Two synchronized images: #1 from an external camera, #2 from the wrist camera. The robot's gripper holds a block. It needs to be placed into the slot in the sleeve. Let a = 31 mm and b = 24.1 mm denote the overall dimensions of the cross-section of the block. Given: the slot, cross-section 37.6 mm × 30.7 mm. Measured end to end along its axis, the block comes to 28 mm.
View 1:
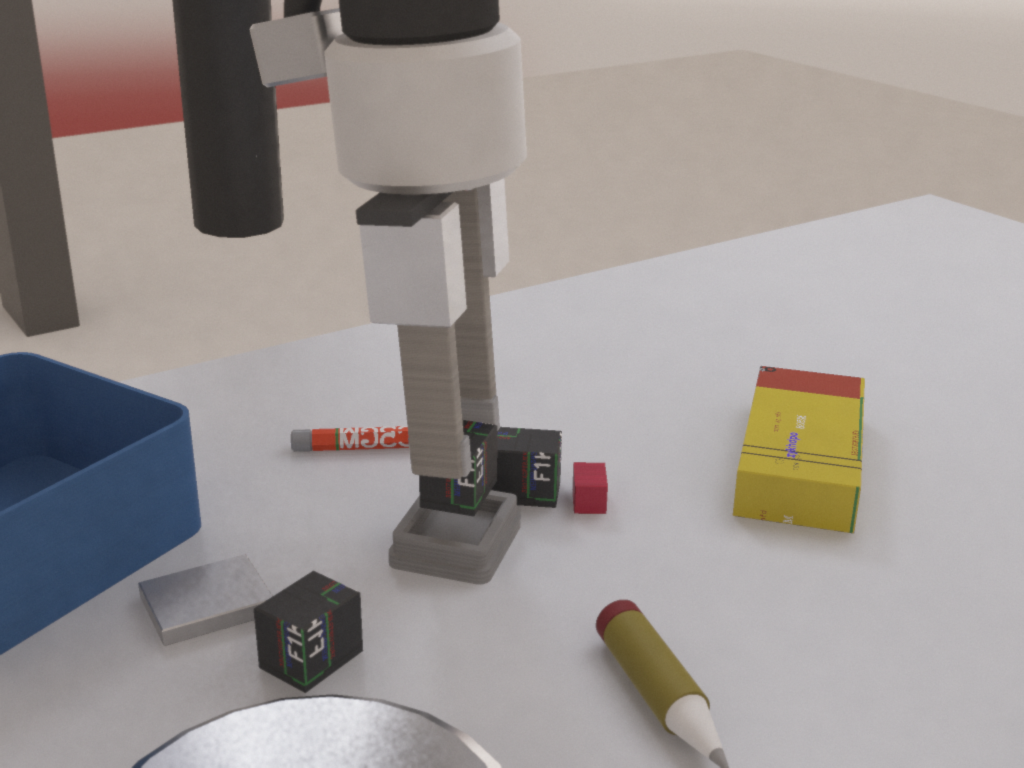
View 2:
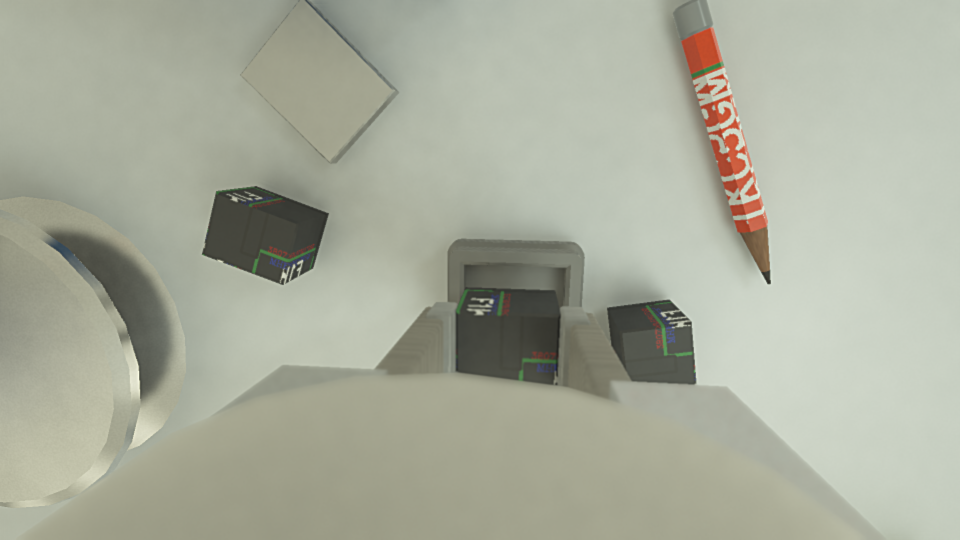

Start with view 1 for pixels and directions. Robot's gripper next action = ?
It's lined up and straight, so push it straight in.
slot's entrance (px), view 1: (456, 514)
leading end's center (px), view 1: (459, 495)
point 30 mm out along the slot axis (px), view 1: (455, 453)
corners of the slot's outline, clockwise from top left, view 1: (437, 487), (503, 498), (476, 543), (406, 530)
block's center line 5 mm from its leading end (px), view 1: (459, 484)
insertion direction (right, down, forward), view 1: [-0.01, 0.90, 0.43]
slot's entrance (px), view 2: (513, 307)
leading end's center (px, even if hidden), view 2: (509, 321)
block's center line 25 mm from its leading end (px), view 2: (507, 347)
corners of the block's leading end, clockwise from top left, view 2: (467, 288), (552, 291), (549, 353), (467, 349)
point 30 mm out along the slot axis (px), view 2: (511, 335)
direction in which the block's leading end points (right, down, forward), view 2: [0.08, -0.22, 0.97]
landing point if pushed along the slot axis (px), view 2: (510, 311)
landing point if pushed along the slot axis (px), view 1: (459, 516)
